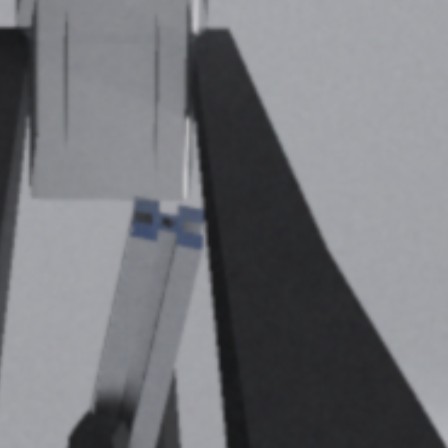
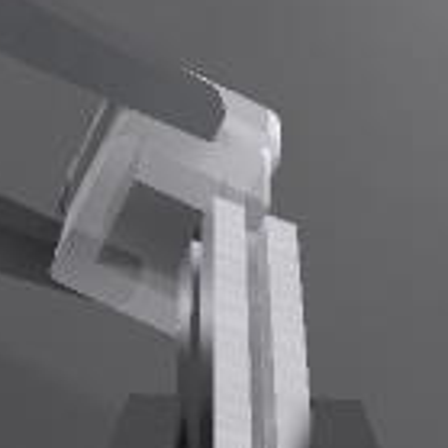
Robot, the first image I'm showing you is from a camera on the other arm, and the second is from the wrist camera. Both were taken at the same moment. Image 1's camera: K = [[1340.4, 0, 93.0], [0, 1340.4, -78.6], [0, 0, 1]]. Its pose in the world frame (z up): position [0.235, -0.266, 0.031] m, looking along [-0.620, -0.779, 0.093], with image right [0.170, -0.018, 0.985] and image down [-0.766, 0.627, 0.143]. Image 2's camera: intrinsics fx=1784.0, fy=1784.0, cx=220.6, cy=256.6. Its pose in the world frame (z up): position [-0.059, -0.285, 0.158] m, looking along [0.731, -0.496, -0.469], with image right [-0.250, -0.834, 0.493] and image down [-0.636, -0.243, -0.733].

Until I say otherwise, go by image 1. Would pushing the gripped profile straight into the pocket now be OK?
Not yet. Swing the gripped profile's rear end 10 degrees right and 6 degrees closer to the camera, pivoting on its tip. Roll it 3 degrees clockwise, as seen from its rear end. Move the gripped profile 7.9 mm left and 6.9 mm closer to the camera. Then guide it straight in.
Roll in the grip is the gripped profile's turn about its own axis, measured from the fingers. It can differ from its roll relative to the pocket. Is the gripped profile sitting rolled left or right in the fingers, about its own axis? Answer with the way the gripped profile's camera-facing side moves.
Right
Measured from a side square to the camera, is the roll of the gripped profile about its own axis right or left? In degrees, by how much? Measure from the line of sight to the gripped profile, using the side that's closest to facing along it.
6 degrees right
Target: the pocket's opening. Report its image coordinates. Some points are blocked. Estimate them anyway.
(110, 164)
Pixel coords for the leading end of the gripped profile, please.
(168, 222)
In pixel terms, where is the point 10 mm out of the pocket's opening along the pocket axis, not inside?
(110, 231)
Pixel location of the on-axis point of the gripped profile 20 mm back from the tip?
(142, 335)
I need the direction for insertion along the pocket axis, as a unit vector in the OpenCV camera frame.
[0.00, -0.96, -0.27]
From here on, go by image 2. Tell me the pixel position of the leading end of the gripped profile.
(237, 245)
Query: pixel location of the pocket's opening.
(159, 242)
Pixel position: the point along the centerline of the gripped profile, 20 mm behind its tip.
(239, 349)
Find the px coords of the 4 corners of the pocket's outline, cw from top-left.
(135, 179), (225, 221), (181, 303), (93, 262)
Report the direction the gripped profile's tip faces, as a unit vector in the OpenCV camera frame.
[0.00, -0.54, 0.84]
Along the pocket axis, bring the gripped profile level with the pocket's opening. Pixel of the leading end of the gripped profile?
(239, 209)
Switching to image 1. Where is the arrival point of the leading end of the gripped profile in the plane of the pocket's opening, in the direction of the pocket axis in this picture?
(169, 143)
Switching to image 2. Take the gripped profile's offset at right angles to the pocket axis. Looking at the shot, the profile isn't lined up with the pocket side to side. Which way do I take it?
Left
